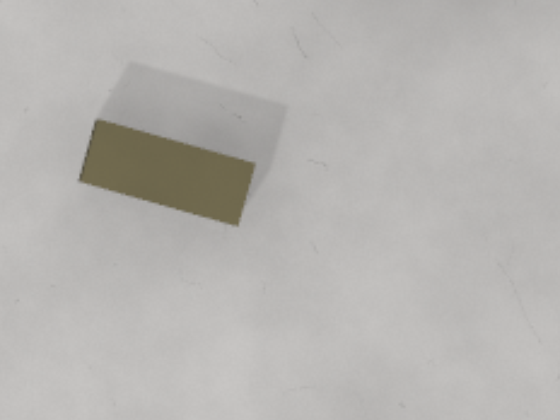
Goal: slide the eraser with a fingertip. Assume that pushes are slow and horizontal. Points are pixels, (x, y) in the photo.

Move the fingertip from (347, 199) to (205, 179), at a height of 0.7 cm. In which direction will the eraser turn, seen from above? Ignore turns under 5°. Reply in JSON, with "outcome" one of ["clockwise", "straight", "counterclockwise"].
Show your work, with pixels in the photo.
In the photo, it goes mostly left.
The center of mass is at (166, 172).
The push's line passes through the center of mass.
Pushing left, through the center of mass, slides it with almost no turn.
Answer: {"outcome": "straight"}
